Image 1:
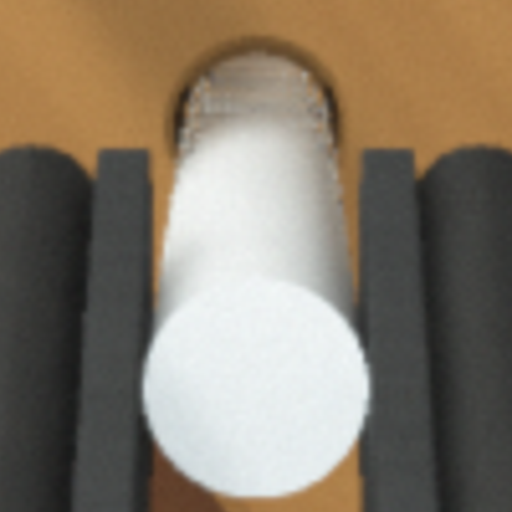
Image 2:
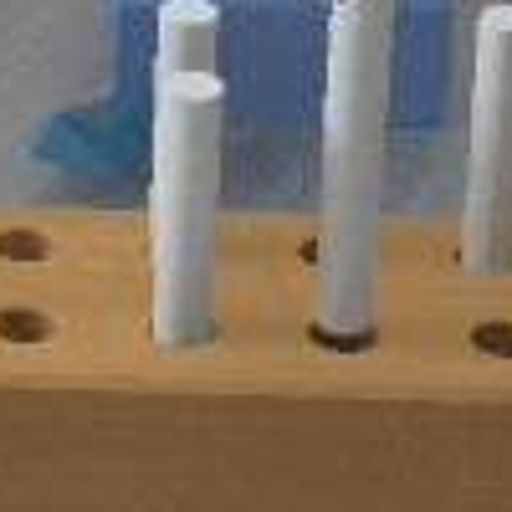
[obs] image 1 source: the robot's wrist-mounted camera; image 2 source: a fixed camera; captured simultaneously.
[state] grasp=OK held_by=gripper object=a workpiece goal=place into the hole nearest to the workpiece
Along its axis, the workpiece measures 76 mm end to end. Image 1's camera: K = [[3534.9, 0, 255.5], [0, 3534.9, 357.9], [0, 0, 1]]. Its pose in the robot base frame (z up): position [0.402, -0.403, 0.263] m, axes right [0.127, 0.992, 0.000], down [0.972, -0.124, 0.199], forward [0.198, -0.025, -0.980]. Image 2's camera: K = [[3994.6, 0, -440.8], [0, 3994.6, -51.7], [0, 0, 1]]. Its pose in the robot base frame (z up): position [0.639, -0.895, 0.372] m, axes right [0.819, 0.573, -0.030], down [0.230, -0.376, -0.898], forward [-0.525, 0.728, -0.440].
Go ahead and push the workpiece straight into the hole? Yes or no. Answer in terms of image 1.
Yes. It's lined up and straight, so guide it straight in.
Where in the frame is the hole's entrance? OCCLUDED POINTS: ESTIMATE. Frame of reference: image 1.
(257, 128)
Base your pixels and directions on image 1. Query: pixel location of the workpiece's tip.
(256, 125)
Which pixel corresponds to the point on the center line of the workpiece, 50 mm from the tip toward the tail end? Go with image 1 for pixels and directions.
(256, 271)
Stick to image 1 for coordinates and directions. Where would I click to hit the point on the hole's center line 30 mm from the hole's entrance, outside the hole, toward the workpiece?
(257, 205)
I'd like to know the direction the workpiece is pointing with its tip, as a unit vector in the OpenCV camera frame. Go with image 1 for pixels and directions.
[0.00, -0.20, 0.98]
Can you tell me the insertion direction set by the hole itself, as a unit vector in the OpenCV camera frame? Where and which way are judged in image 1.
[0.00, -0.20, 0.98]
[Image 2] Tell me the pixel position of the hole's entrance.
(343, 332)
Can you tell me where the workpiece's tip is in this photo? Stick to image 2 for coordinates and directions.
(342, 321)
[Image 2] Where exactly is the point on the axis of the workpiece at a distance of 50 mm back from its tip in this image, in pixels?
(361, 28)
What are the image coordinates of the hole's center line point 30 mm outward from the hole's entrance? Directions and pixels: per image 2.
(355, 160)
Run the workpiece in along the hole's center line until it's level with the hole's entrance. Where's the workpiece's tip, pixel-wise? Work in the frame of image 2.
(341, 331)
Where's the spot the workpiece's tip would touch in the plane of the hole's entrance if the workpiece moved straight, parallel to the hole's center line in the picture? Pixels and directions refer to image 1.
(256, 120)
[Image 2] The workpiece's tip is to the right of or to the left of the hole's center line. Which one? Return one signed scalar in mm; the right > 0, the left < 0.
-0.4
